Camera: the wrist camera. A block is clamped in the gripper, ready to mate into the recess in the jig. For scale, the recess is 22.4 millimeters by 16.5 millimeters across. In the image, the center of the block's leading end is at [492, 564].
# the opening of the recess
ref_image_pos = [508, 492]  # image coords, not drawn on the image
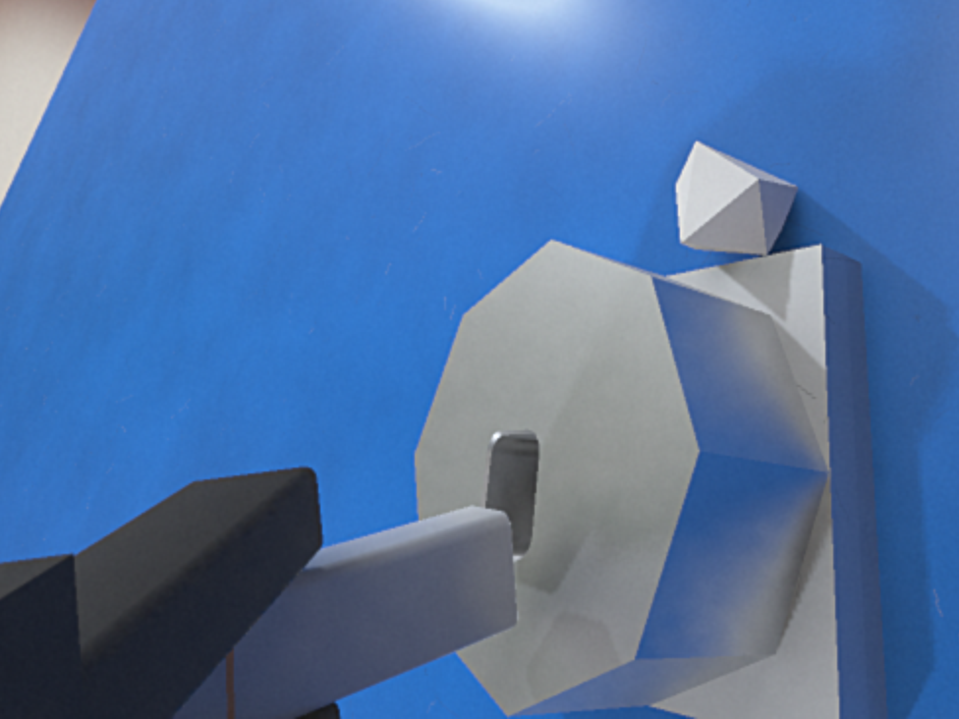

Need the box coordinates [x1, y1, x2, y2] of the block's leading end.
[467, 504, 520, 630]
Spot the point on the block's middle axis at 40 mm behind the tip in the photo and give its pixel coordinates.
[279, 638]
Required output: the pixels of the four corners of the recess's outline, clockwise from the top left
[490, 434], [539, 432], [527, 557], [477, 551]
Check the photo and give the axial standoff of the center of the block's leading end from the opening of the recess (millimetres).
8 mm
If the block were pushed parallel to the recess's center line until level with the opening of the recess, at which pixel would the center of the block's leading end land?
[529, 566]
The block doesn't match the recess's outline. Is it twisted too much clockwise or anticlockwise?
clockwise
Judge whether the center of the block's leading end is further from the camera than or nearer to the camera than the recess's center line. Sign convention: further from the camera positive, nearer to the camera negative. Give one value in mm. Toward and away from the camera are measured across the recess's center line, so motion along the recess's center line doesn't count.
-9
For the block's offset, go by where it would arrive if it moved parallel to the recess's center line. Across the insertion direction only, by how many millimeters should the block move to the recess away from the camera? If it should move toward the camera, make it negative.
+9 mm
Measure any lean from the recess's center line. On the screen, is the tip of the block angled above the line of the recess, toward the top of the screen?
Yes
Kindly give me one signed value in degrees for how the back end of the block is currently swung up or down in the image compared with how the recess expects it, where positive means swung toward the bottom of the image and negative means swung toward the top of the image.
+16°
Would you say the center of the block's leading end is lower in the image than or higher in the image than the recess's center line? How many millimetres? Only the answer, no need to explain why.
Lower, 13 mm
